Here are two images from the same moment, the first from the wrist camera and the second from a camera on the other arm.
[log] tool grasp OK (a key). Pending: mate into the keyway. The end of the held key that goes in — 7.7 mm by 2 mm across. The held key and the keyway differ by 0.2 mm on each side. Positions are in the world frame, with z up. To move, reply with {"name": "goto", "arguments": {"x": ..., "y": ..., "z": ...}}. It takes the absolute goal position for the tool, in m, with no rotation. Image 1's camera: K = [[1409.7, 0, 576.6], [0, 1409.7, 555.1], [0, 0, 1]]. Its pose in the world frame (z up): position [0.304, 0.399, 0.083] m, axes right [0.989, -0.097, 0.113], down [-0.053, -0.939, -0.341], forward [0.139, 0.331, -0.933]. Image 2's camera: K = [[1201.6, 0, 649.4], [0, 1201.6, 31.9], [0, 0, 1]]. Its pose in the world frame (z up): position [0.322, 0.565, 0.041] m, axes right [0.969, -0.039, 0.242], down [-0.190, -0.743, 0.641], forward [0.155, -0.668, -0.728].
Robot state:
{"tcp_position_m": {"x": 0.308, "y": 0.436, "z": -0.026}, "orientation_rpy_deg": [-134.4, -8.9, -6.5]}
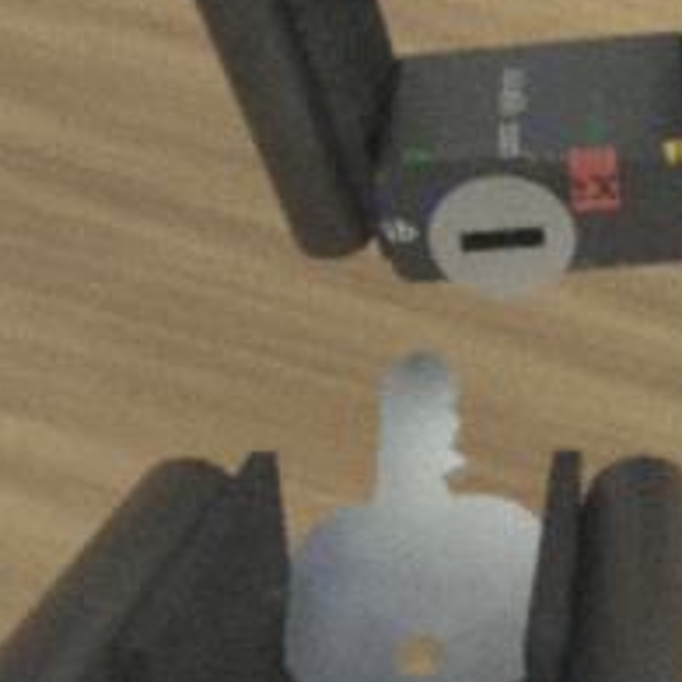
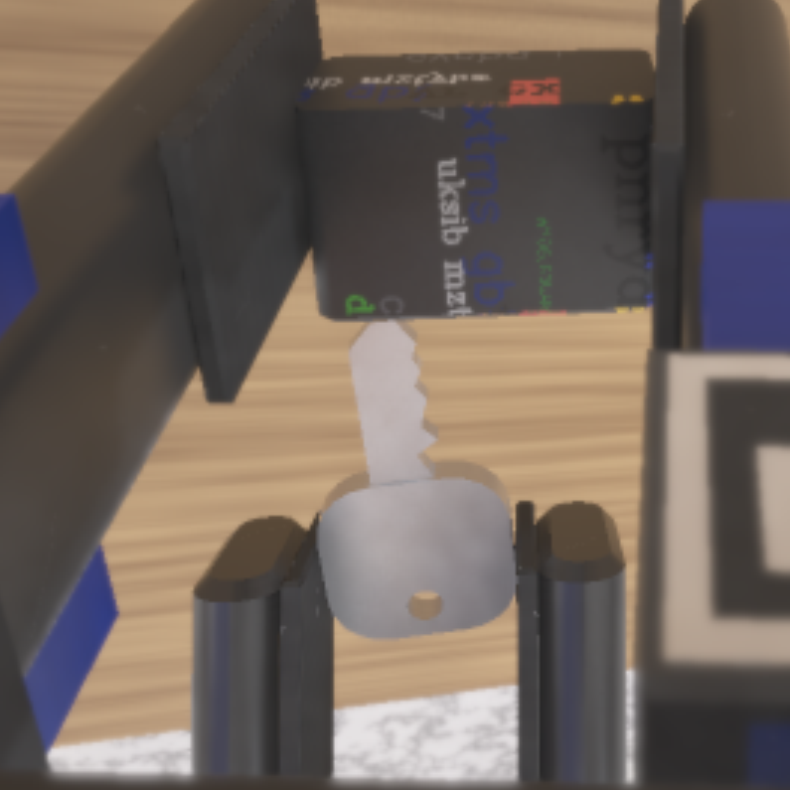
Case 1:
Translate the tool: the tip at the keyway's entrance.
{"name": "goto", "arguments": {"x": 0.316, "y": 0.446, "z": -0.021}}

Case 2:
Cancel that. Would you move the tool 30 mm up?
{"name": "goto", "arguments": {"x": 0.308, "y": 0.436, "z": 0.004}}
